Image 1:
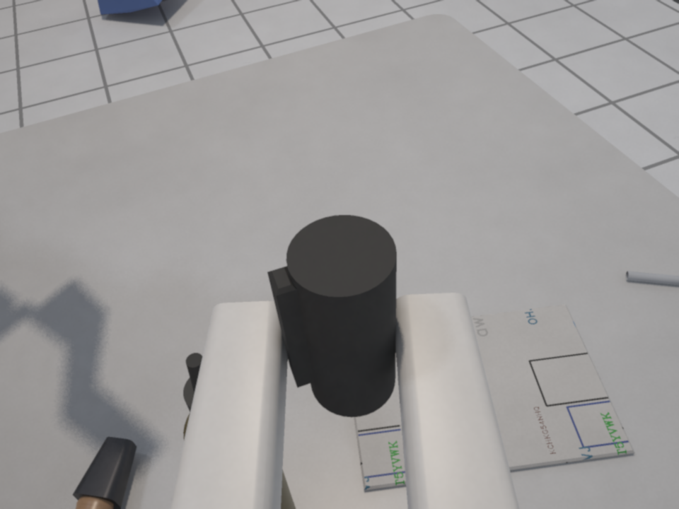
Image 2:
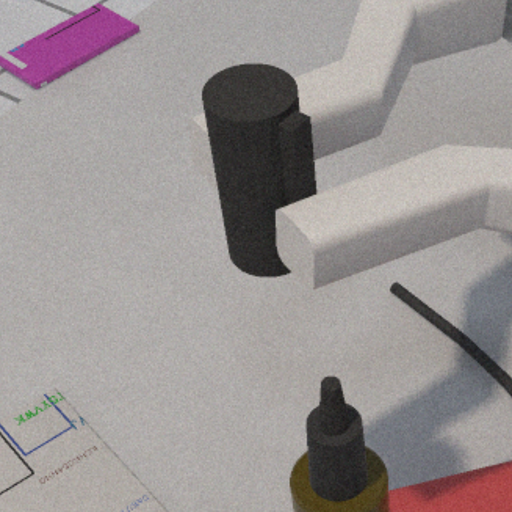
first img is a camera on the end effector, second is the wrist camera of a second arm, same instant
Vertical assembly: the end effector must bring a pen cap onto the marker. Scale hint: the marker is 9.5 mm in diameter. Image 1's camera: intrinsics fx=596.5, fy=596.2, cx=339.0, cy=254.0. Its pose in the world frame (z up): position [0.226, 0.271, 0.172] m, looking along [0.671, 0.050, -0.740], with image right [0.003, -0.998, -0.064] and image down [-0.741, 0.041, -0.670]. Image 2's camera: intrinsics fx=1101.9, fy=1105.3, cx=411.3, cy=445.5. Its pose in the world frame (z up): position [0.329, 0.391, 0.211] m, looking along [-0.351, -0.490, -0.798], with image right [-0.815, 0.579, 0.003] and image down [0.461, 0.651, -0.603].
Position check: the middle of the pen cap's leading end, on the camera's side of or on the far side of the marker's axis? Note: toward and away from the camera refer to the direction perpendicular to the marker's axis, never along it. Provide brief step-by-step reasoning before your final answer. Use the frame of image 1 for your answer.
Image 1: bottom at [352, 378], marker at [194, 360]
Image 2: bottom at [270, 249], marker at [330, 383]
Let g be the gap along the axis, d the offset away from image 1's camera, and s the offset to the right in image 1
s ≈ 23.2 mm
In image 1 it looks -13.0 mm out along the axis: 0.59 g + 0.79 d - 0.15 s = -13.0
In image 2 it looks 21.5 mm out along the axis: 0.65 g - 0.56 d + 0.52 s = 21.5
Solving: g = 2.5 mm, d = -13.9 mm
Answer: camera's side
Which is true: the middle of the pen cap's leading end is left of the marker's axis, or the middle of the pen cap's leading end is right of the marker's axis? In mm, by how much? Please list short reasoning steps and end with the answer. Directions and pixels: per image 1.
Bottom at [352, 378], marker at [194, 360]
Gap along the axis ≈ 2.7 mm
Pushed straight on, it lands at [353, 387]
Its miss has a component of 145.7 px right
Scale that way ≈ 6.29 px/mm
Offset = 145.7 / 6.29 = 23.2 mm
Answer: right, 23.2 mm
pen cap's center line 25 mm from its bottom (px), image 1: [343, 273]
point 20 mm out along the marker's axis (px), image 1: [159, 283]
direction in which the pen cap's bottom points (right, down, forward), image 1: [0.06, 0.67, 0.74]
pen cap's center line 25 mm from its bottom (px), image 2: [252, 114]
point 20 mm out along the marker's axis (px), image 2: [322, 283]
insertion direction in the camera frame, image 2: [0.00, 0.60, 0.80]
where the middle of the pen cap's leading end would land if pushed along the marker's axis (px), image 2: [272, 262]
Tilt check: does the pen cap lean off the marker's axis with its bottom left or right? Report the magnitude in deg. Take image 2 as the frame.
0 degrees
